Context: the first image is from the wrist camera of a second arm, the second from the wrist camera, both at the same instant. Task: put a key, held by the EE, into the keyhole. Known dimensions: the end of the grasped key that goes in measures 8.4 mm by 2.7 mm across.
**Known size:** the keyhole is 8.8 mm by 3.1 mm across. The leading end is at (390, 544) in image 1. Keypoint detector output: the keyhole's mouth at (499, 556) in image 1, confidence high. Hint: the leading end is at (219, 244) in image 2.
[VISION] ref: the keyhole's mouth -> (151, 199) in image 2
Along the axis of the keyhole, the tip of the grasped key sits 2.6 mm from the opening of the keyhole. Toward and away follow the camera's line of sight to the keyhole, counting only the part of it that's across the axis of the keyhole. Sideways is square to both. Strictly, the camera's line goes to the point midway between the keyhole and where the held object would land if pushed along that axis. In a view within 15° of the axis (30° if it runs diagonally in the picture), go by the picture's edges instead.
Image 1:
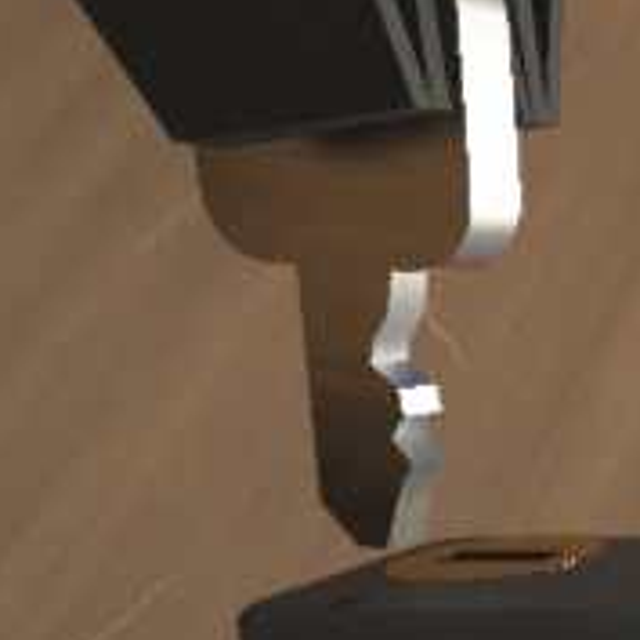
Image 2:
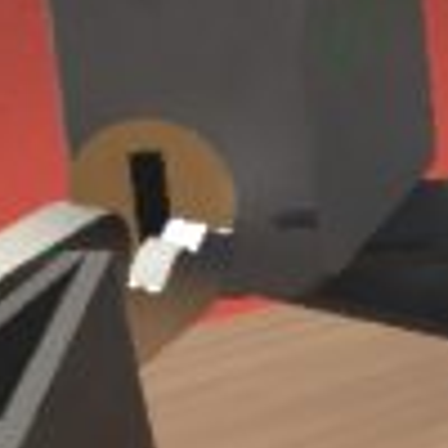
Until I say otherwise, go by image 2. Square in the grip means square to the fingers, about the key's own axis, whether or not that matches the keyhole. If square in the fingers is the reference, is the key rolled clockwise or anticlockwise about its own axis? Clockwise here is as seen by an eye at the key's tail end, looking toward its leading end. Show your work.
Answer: Across its leading end, its midline runs from (203, 242) to (235, 246)
Square in the fingers, that would run from (203, 245) to (235, 243)
So it's rolled about 11° clockwise
Answer: Clockwise
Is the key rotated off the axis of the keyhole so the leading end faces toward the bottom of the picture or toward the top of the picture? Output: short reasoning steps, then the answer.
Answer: Leading end at (219, 244)
10 mm back along its center line: (162, 287)
If it were straight, that would be at (163, 293)
The difference has a component of 5.4 px toward the top of the picture
At about 12.91 px/mm, that's 5.4 / 12.91 = 0.4 mm
Its tail end leans asin(0.4 / 10) = 2° that way, so its leading end points toward the bottom of the picture
Answer: Down
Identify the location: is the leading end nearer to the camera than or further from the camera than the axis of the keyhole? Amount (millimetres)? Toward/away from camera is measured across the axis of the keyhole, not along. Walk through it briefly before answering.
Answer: Image 2: leading end at (219, 244), keyhole at (151, 199)
Image 1: leading end at (390, 544), keyhole at (499, 556)
Let g be the gap along the axis, d the offset away from image 2's camera, and s the offset downward in image 2
s ≈ 6.5 mm
In image 2 it looks -1.7 mm out along the axis: 0.53 g + 0.85 d - 0.03 s = -1.7
In image 1 it looks 1.8 mm out along the axis: 0.98 g + 0.21 d - 0.01 s = 1.8
Solving: g = 2.6 mm, d = -3.4 mm
Answer: 3.4 mm nearer
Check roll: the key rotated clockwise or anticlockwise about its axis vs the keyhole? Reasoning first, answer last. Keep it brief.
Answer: Across its leading end, its midline runs from (203, 242) to (235, 246)
Matched to the keyhole, that would run from (203, 245) to (235, 243)
So it's rolled about 11° clockwise
Answer: Clockwise
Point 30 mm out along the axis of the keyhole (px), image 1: (448, 159)
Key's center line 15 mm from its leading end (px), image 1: (371, 336)
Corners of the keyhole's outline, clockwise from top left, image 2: (127, 151), (163, 149), (175, 247), (139, 249)
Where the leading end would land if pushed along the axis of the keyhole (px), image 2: (232, 232)
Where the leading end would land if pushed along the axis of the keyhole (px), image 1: (395, 579)
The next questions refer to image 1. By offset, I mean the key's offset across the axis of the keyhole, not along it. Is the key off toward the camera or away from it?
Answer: toward
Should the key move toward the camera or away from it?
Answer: away
